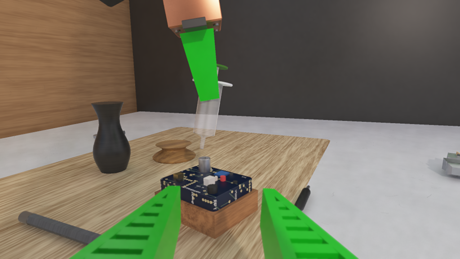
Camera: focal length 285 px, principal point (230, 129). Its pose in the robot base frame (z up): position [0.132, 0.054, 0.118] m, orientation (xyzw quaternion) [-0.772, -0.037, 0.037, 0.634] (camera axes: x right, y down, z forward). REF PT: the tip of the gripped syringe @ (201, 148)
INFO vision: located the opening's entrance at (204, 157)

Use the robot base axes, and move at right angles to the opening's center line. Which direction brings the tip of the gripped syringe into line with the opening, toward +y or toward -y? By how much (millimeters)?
Can't tell exactly from this view: probably between 13.0 mm -y and 1.0 mm -y. A closer look or another angle would help.

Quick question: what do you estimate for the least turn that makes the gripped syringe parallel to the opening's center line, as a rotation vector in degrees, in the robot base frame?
[8, -9, 0]

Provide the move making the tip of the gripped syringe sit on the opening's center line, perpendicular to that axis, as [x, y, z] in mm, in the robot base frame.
[3.2, -4.3, 0.0]

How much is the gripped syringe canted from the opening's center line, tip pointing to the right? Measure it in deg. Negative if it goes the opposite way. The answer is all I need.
-11

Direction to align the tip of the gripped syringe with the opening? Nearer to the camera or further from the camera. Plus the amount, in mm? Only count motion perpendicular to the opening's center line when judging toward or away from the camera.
Unclear from this view: somewhere between 12.0 mm nearer and 1.0 mm further. I'd look again from closer, or from another side.

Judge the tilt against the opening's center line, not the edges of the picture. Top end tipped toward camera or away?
away

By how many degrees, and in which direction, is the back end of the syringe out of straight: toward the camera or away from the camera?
6°, away from the camera

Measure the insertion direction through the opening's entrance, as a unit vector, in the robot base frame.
[0.00, 0.00, -1.00]
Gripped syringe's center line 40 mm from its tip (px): (208, 106)
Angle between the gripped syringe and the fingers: 20°
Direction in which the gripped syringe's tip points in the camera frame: [-0.16, 0.98, 0.07]
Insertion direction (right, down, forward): [0.01, 0.98, 0.19]
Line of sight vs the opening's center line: 73°
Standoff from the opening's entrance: 7.6 mm
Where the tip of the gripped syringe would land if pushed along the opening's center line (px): (201, 156)
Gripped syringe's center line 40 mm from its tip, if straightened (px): (200, 105)
